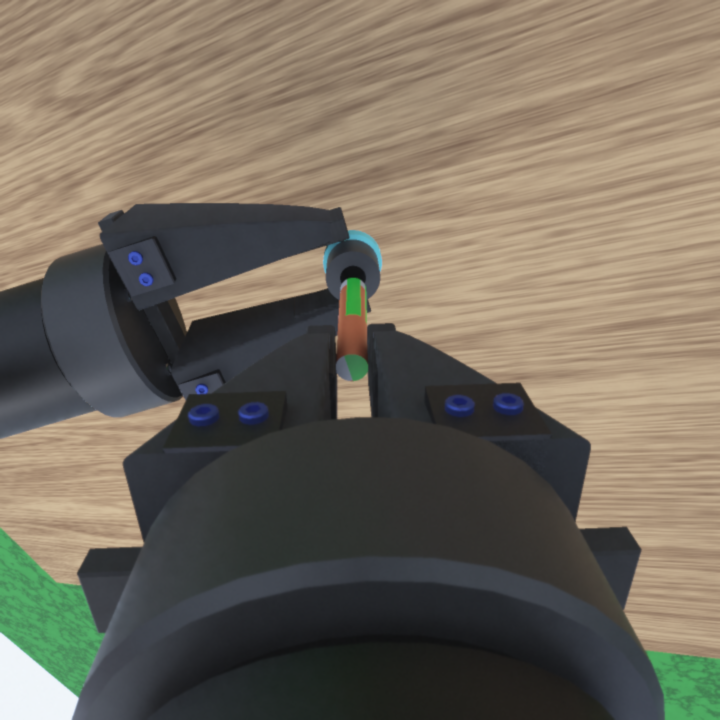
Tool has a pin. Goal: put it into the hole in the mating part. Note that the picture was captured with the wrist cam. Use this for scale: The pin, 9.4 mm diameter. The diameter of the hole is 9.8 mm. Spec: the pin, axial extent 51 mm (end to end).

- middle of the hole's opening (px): [353, 278]
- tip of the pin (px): [353, 289]
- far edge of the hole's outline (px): [353, 290]
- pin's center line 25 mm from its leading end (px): [352, 323]
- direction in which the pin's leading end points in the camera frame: [0.00, -0.55, 0.83]
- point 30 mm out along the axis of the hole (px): [354, 311]
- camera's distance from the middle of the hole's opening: 20.6 cm
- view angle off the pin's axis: 26.1°
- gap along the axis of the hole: 7.1 mm
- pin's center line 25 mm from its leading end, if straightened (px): [354, 318]
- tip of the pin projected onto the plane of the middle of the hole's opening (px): [353, 282]
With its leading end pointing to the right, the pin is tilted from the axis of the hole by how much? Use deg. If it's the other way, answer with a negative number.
1.2
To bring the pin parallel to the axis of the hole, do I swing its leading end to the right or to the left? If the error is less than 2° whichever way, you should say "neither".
neither
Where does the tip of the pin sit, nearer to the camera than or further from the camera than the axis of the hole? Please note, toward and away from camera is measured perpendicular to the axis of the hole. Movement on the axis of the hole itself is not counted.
further
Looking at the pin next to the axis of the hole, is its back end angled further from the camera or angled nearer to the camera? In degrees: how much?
4.0° further
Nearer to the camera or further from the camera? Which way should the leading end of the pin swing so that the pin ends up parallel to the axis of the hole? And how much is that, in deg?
4.0° further
